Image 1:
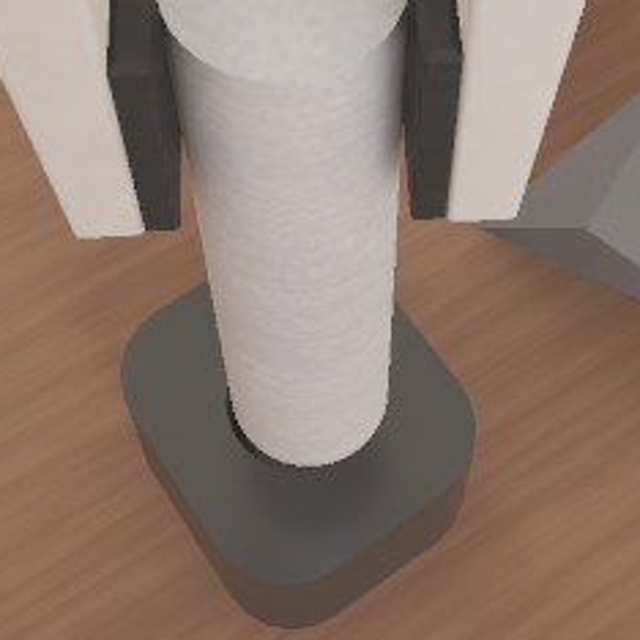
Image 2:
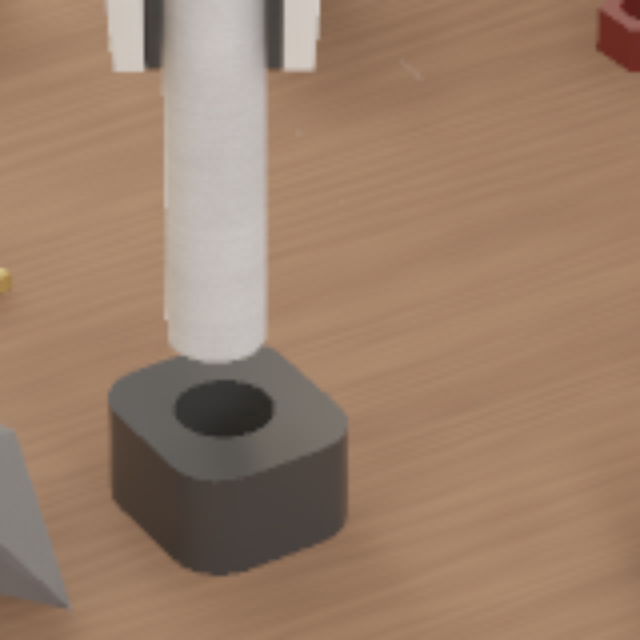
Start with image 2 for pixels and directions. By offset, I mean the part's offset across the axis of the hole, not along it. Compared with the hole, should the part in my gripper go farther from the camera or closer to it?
It should go closer to the camera.
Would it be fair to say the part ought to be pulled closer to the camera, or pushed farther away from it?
pulled
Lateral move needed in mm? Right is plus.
1 mm
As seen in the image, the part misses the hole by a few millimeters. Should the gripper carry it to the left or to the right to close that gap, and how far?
To the right, 1 mm
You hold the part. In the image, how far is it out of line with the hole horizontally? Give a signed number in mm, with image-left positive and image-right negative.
+1 mm
